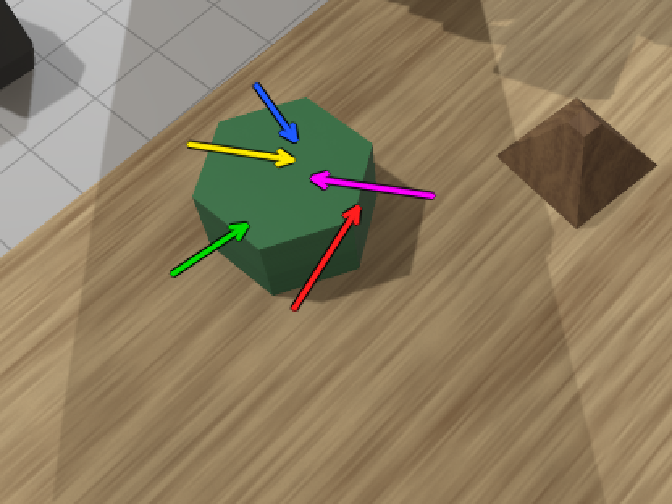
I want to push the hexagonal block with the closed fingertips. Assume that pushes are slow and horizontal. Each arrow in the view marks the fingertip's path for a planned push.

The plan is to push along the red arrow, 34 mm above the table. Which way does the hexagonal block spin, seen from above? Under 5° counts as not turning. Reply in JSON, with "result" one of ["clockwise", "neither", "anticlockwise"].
{"result": "anticlockwise"}
